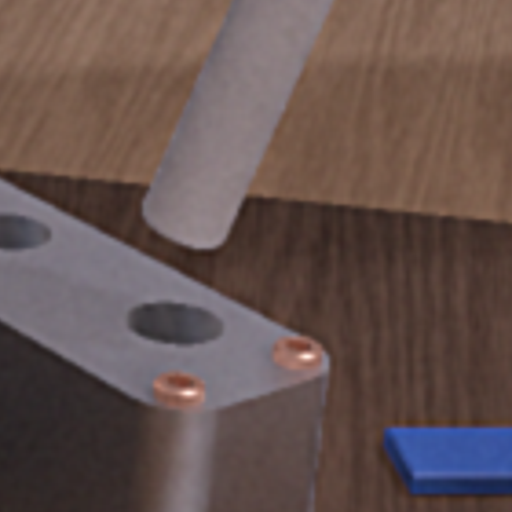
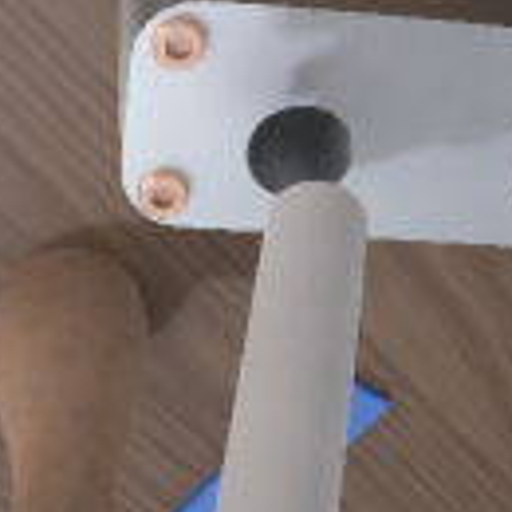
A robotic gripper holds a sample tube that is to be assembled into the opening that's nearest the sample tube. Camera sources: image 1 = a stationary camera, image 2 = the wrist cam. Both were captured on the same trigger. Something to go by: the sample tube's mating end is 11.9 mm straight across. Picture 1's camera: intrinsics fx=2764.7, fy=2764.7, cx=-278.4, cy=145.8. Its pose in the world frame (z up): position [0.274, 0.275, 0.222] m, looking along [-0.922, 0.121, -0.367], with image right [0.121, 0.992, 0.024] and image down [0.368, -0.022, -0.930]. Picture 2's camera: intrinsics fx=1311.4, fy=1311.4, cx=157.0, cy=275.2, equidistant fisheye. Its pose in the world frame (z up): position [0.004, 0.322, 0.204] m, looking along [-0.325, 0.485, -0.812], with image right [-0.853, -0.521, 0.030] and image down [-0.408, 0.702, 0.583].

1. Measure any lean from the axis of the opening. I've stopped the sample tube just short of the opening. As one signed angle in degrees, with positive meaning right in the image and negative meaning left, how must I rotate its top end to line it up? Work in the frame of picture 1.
-17°

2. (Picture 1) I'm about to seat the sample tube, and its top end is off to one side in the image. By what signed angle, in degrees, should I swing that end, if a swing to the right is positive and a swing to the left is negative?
-17°
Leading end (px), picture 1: (180, 228)
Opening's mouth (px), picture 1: (174, 323)
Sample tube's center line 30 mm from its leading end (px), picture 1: (268, 32)
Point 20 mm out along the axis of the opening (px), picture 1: (186, 188)
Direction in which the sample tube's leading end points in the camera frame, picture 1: [-0.32, 0.87, 0.37]
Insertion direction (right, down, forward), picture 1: [-0.02, 0.93, 0.37]
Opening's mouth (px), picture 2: (299, 153)
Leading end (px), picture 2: (318, 213)
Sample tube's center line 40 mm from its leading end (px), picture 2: (278, 501)
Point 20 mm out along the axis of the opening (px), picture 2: (321, 242)
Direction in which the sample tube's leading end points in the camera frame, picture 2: [0.18, -0.74, 0.65]
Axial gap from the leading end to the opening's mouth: 13.9 mm
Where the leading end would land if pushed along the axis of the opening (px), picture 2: (304, 154)
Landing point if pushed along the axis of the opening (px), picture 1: (171, 321)

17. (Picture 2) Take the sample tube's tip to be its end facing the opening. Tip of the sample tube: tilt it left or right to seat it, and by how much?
Left by 15°
